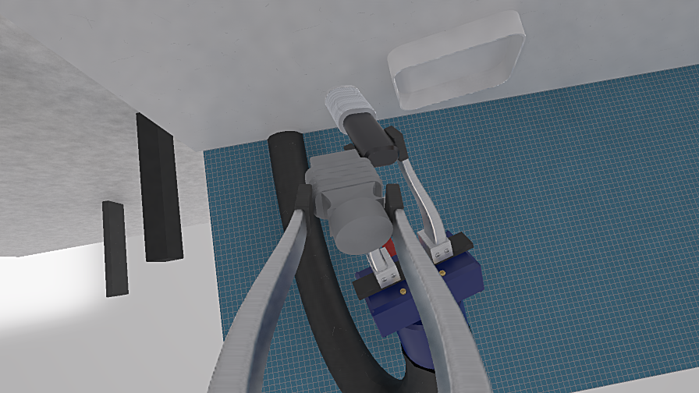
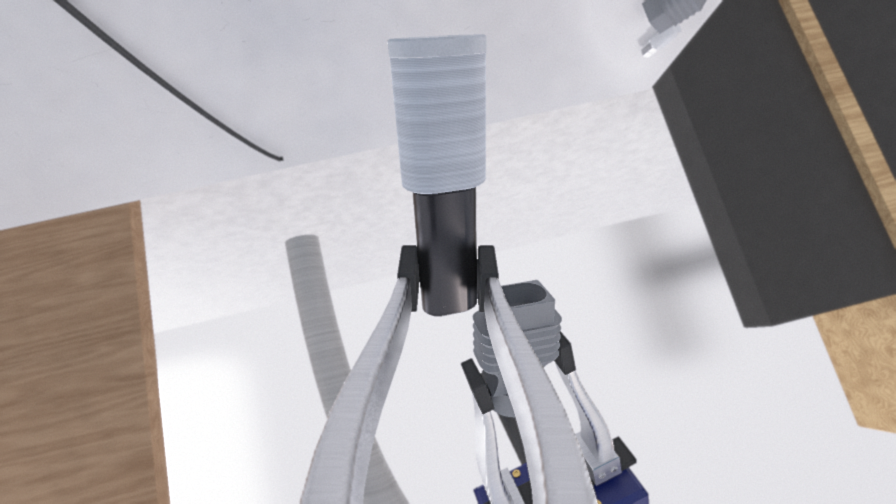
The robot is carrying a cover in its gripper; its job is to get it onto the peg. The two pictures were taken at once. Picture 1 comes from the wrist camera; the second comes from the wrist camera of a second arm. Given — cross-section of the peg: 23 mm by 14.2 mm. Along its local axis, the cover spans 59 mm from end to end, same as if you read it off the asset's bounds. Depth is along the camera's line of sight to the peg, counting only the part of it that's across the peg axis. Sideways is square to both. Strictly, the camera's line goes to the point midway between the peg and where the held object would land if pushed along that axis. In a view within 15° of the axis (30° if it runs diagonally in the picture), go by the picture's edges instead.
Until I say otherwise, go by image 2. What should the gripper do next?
Twist the cover 3° clockwise, as seen from its rear end. Move the cover 28.2 mm left and 10.4 mm to the near side. Then slide it straight on.
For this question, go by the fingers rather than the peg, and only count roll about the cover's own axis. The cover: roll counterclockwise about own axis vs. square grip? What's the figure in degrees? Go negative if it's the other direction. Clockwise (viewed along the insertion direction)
3
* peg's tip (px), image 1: [382, 158]
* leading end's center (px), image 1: [334, 166]
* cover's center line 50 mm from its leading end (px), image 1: [358, 222]
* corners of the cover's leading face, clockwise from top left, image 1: [309, 156], [356, 148], [357, 174], [313, 183]
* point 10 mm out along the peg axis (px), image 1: [388, 166]
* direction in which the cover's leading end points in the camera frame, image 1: [-0.27, -0.60, 0.76]
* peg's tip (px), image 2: [449, 307]
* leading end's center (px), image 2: [517, 294]
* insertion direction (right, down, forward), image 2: [-0.04, -0.89, -0.46]
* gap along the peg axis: 0.3 mm
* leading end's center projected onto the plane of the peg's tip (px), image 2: [517, 293]
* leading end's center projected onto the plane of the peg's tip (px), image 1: [334, 165]
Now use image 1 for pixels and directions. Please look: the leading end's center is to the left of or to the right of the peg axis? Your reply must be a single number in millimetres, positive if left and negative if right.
27.3
